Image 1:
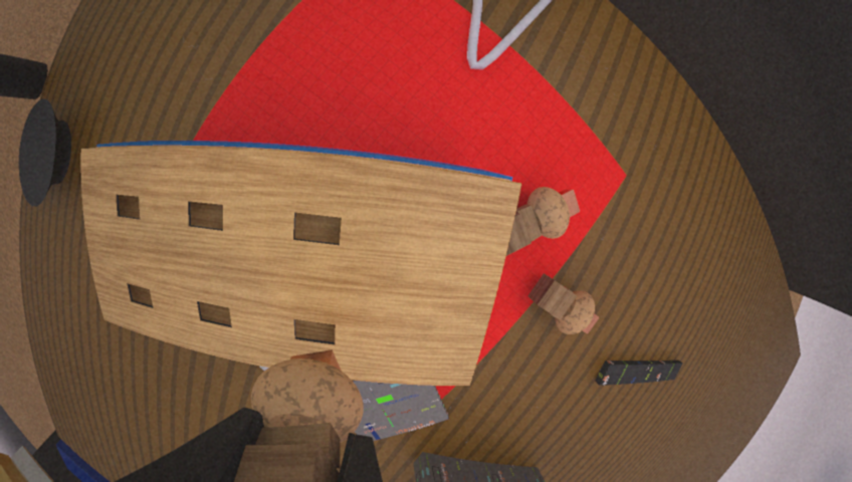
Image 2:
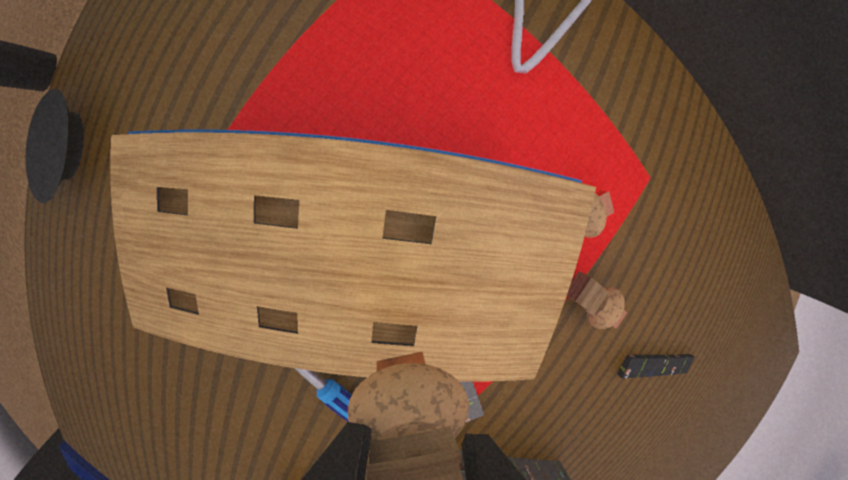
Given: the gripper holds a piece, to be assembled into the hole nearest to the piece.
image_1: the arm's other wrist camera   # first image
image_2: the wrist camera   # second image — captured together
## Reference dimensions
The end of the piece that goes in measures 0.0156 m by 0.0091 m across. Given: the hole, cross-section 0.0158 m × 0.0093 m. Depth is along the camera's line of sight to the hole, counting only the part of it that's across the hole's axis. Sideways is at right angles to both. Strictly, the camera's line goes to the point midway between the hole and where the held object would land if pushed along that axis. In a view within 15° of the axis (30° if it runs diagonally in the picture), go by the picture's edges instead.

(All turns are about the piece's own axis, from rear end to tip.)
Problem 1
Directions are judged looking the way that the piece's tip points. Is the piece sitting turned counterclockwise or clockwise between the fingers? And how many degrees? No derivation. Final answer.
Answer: Counterclockwise, 19.5°
